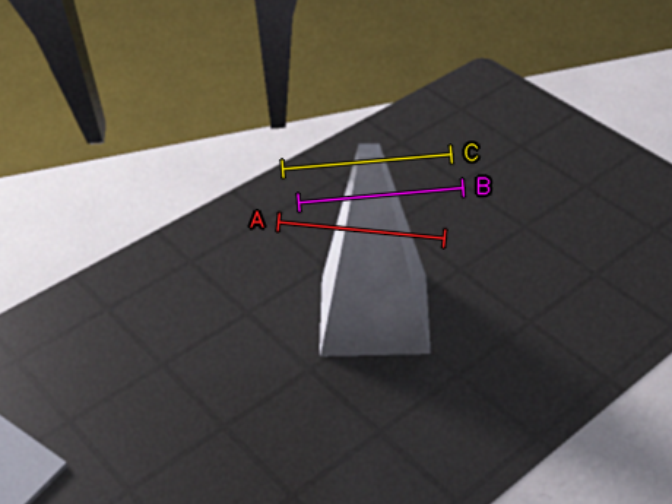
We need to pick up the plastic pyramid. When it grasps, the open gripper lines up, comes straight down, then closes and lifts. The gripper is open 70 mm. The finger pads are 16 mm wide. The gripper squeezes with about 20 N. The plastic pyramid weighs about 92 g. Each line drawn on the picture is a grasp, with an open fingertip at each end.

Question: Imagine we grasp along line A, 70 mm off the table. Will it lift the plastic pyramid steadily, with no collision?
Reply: No
